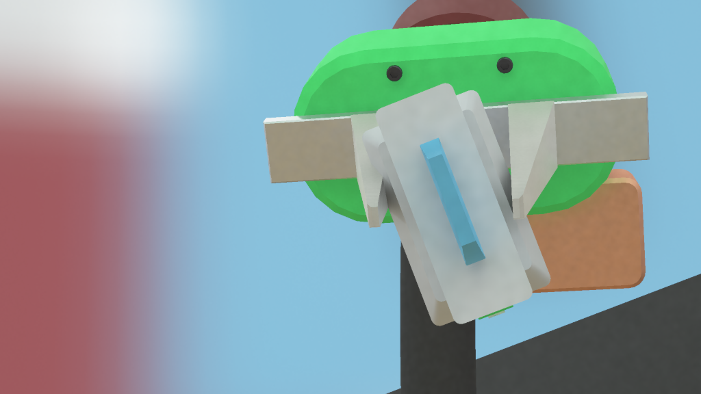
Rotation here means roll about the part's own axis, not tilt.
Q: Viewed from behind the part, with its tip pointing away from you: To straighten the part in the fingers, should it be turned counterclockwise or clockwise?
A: counterclockwise
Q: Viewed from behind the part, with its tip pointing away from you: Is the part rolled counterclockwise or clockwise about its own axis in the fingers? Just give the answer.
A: clockwise
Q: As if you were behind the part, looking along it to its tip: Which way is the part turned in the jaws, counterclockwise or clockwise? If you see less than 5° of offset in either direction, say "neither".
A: clockwise
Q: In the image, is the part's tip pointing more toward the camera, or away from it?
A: toward
